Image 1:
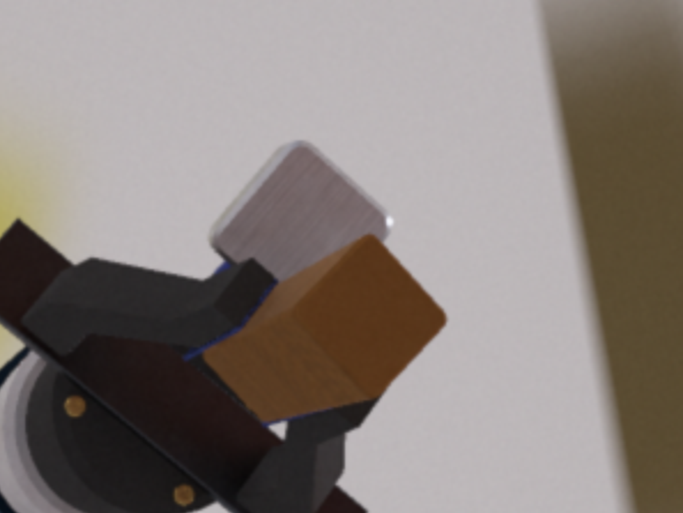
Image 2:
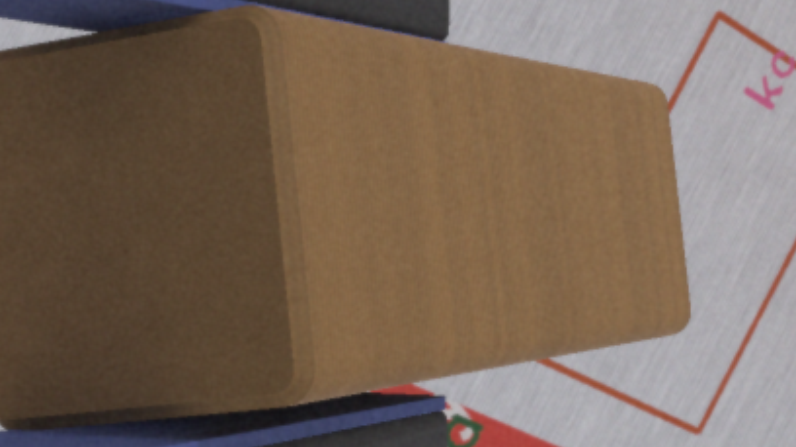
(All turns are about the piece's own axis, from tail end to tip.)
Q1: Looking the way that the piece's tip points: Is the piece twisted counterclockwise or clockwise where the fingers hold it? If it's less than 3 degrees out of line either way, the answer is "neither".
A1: Counterclockwise

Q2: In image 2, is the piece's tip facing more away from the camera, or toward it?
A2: Away

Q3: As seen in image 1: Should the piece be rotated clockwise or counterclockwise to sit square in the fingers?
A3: Counterclockwise
